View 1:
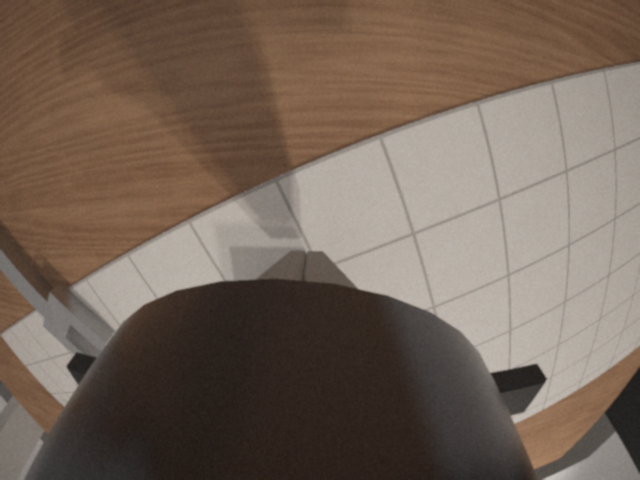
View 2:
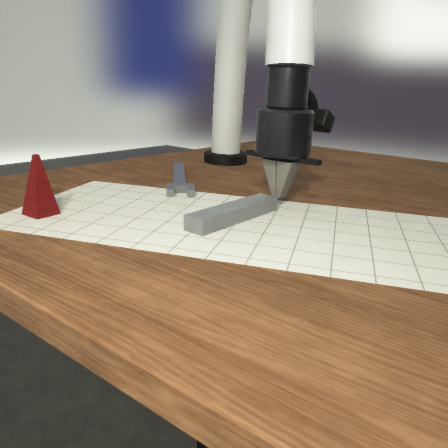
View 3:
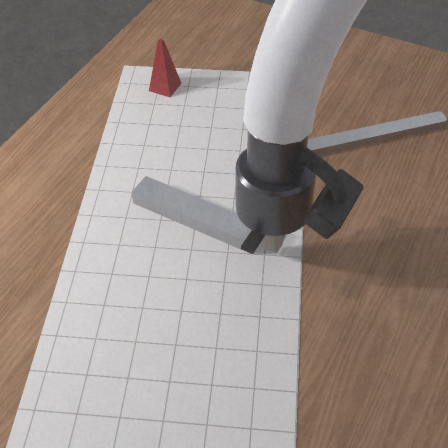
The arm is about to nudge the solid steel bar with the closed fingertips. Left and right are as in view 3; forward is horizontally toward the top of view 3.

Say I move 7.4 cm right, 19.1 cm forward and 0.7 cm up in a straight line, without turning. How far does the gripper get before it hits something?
All the way
